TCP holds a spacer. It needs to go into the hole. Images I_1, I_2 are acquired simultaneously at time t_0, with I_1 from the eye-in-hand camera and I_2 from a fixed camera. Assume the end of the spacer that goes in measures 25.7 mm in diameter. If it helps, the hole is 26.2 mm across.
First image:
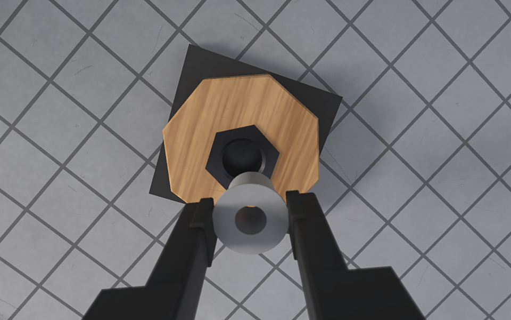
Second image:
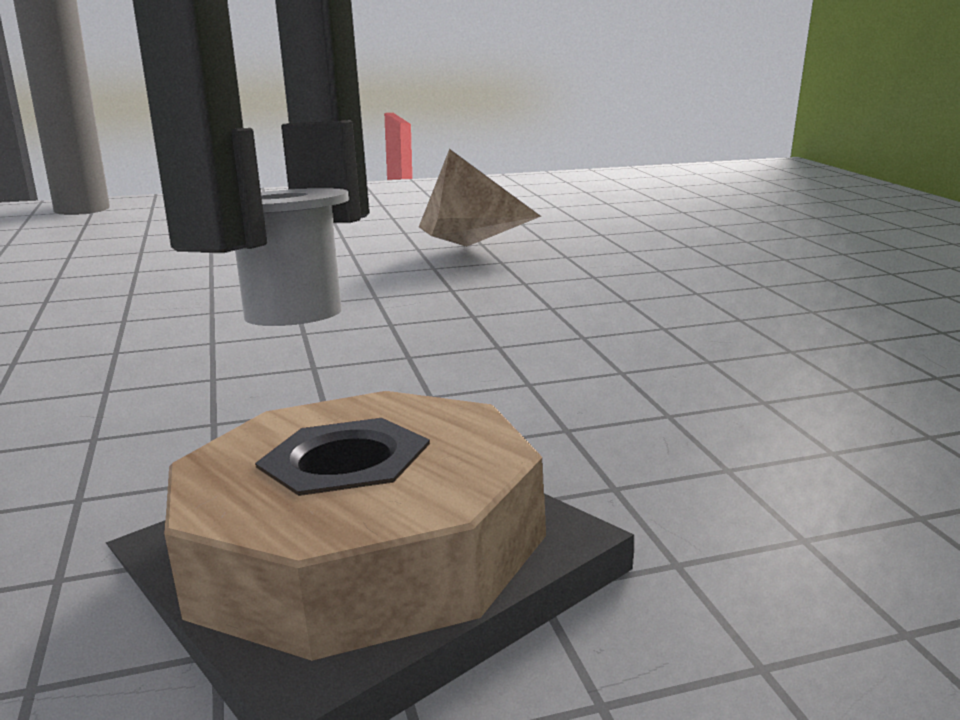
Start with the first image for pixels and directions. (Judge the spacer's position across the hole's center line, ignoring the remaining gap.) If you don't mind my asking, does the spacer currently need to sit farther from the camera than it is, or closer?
closer
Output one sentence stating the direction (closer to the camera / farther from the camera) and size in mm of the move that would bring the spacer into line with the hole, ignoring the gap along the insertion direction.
Move it 7.0 mm closer to the camera.
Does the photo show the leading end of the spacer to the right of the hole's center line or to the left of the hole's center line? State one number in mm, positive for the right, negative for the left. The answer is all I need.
4.9
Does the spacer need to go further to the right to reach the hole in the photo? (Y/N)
N
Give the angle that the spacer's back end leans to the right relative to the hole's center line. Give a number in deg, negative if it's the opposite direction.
-2
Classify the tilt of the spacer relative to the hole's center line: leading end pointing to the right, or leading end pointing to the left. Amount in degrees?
2 degrees right
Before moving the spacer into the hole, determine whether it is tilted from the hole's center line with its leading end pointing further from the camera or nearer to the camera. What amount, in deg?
0 degrees
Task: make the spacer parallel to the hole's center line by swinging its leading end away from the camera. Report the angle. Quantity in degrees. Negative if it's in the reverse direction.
0
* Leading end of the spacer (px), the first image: (251, 194)
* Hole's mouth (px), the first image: (242, 160)
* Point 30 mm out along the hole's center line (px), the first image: (242, 175)
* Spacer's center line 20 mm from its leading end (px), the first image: (251, 210)
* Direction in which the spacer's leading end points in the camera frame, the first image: [0.00, -0.27, 0.96]
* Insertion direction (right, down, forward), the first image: [-0.04, -0.27, 0.96]
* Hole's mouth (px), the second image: (343, 450)
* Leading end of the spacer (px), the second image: (293, 313)
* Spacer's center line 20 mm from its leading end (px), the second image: (284, 239)
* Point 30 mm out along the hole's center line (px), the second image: (330, 350)
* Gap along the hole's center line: 41.2 mm
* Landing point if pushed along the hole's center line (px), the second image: (313, 453)
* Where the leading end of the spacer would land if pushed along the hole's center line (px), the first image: (250, 171)
